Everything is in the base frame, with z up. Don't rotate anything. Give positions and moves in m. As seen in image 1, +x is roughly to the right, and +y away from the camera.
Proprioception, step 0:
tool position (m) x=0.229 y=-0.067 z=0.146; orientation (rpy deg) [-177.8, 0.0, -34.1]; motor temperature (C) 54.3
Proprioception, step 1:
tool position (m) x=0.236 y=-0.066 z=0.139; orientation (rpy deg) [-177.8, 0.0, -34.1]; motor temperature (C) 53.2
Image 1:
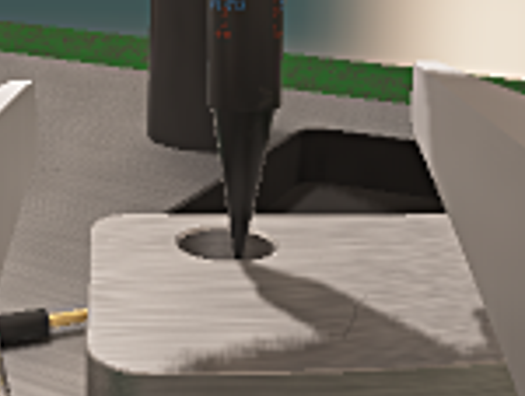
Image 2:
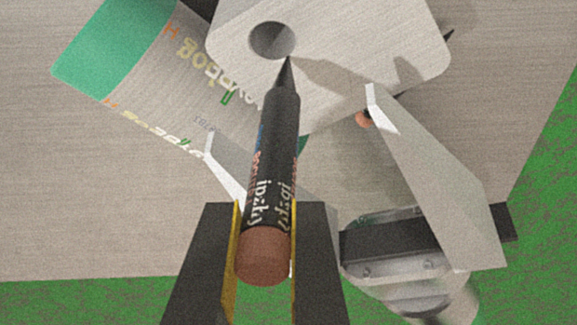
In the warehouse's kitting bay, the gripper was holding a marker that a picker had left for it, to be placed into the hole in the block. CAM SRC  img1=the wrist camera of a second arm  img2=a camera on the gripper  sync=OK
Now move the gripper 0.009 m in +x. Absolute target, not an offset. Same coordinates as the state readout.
x=0.245 y=-0.066 z=0.139
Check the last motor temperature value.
53.2 C
